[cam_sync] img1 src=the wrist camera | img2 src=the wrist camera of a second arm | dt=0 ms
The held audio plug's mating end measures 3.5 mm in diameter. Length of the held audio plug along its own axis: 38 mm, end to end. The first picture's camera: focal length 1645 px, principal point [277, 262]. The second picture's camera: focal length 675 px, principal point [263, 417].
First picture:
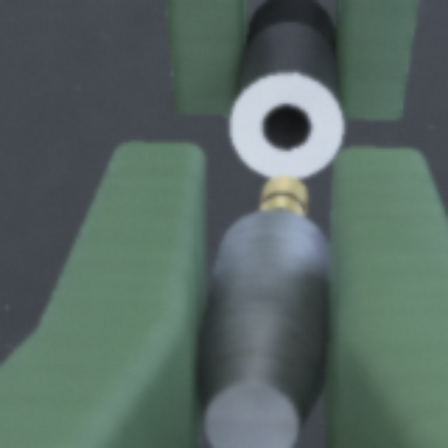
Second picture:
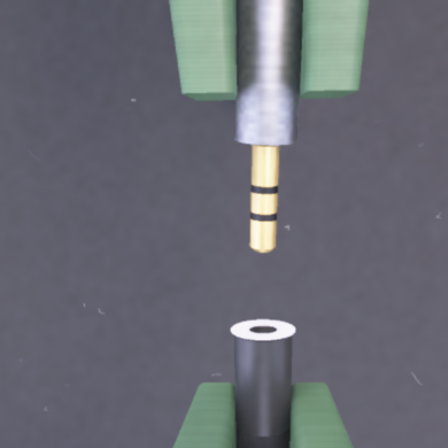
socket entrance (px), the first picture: [286, 127]
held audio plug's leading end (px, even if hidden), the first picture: [284, 194]
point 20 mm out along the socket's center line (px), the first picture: [281, 229]
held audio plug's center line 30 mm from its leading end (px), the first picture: [260, 364]
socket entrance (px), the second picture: [263, 329]
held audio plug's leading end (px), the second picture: [262, 249]
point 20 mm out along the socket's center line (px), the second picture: [263, 182]
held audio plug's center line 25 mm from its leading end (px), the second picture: [269, 42]
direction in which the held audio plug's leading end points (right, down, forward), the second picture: [-0.03, 0.88, 0.48]
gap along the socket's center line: 1.11 cm
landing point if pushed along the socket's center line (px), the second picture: [262, 327]
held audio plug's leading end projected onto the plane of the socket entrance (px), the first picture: [287, 141]

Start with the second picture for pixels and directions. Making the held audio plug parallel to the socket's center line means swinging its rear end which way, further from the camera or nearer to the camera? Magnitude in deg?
further, 4°

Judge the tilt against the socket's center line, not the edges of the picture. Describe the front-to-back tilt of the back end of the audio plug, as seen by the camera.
Leaning toward the camera

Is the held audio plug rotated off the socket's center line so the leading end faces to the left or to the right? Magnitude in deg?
left, 2°

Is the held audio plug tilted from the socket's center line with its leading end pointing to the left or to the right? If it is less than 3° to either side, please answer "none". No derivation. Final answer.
none

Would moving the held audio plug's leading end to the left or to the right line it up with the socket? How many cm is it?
right, 0.01 cm

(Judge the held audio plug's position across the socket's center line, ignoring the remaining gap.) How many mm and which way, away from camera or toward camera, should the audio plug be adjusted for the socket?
1.2 mm toward the camera.
